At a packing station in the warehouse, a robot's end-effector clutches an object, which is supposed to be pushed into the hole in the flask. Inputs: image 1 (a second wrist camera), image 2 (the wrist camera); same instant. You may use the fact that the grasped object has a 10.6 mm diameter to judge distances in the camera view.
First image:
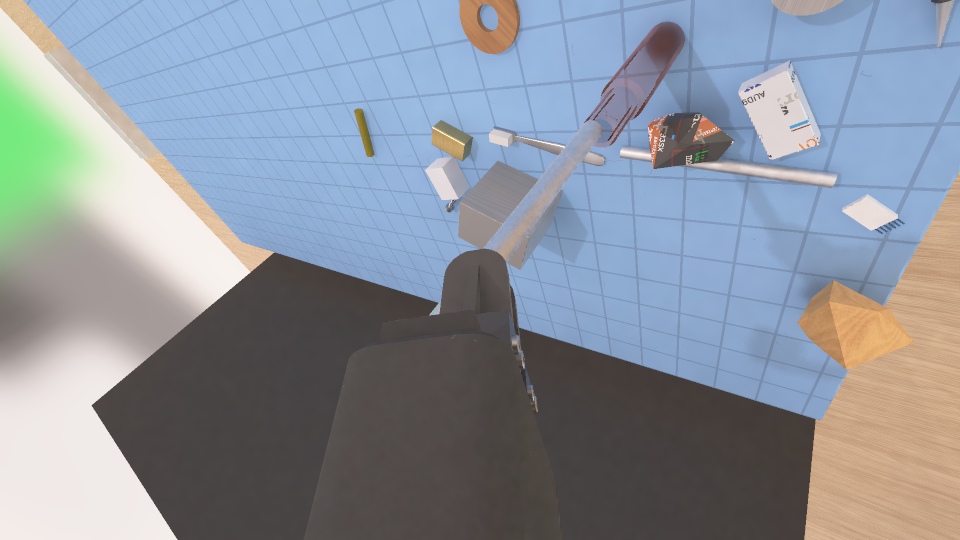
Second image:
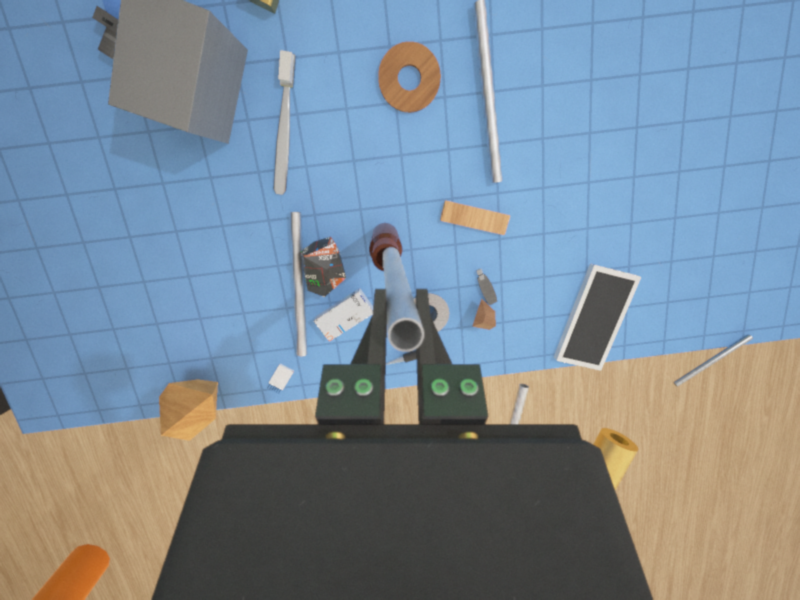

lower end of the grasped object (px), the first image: [592, 130]
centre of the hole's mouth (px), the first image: [600, 131]
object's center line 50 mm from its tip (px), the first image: [549, 184]
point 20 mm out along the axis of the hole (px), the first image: [585, 151]
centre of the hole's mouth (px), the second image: [386, 257]
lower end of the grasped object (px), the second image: [391, 255]
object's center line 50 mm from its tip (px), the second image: [394, 271]
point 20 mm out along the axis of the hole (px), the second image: [386, 263]
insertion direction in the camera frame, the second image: [-0.04, -0.28, 0.96]
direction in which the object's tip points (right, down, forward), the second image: [-0.05, -0.27, 0.96]
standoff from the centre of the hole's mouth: 5.1 mm
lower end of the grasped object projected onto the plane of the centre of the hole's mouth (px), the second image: [391, 254]
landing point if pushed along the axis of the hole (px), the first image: [595, 125]
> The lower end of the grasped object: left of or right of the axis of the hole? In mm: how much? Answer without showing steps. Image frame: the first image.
left, 3.7 mm
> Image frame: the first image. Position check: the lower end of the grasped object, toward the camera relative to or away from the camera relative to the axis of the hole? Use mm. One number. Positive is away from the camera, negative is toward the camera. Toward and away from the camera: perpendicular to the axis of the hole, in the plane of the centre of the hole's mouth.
-1.4
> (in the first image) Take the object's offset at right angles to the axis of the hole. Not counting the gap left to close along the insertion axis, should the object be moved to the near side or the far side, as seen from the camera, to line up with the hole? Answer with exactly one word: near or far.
far
